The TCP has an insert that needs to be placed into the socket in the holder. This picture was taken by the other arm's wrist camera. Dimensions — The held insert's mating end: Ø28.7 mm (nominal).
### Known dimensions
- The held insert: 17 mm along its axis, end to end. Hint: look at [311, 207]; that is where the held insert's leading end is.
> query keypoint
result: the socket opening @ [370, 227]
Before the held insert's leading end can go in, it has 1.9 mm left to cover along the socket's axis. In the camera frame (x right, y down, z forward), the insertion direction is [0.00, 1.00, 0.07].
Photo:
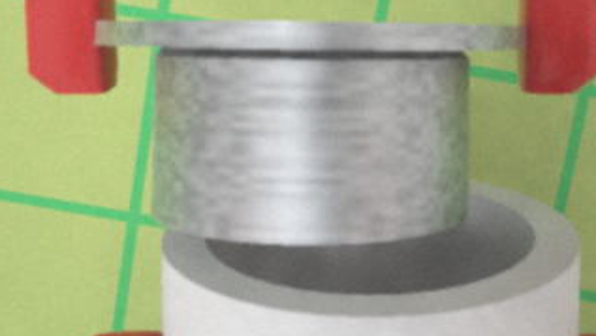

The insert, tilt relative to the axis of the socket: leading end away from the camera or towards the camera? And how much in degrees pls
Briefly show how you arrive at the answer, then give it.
Leading end at [311, 207]
10 mm back along its center line: [313, 98]
If it were straight, that would be at [310, 100]
The difference has a component of 2.6 px away from the camera
At about 2.15 px/mm, that's 2.6 / 2.15 = 1.2 mm
Its back end leans asin(1.2 / 10) = 7° that way, so its leading end points towards the camera
Answer: Towards, 7°

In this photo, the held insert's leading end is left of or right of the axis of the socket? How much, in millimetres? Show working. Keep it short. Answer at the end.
Leading end at [311, 207], socket at [370, 227]
Gap along the axis ≈ 1.9 mm
Pushed straight in, it lands at [311, 228]
Its miss has a component of 58.6 px left
Scale that way ≈ 10.87 px/mm
Offset = 58.6 / 10.87 = 5.4 mm
Answer: Left, 5.4 mm
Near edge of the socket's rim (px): [377, 295]
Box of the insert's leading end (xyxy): [152, 182, 468, 244]
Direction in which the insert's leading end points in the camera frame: [-0.01, 1.00, -0.05]
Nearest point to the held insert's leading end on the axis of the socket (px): [370, 207]
